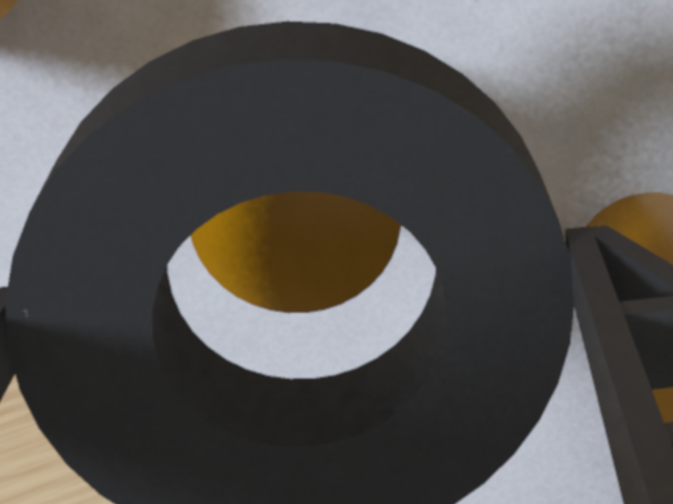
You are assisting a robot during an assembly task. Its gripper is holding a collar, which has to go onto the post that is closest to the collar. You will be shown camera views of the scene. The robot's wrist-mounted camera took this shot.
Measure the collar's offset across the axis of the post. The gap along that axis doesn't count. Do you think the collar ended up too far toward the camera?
Yes
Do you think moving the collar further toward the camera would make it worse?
Yes
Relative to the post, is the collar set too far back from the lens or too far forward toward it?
Too far forward toward the lens, 3.2 mm.
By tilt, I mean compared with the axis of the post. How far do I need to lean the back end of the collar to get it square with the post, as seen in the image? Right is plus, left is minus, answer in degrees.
-3.8°
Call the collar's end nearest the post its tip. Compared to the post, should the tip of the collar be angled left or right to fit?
Right.
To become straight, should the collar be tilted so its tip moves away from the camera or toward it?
It should be tilted so its tip moves away from the camera.
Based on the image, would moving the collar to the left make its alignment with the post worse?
No
